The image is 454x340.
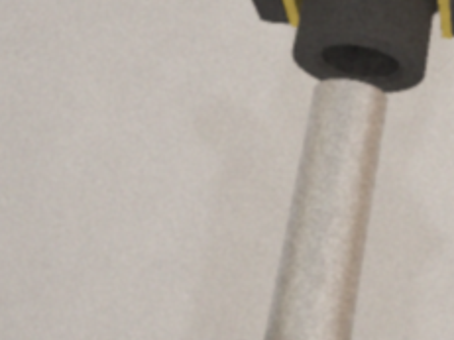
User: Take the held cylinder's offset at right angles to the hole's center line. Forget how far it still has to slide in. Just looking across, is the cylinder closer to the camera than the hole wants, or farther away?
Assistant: closer
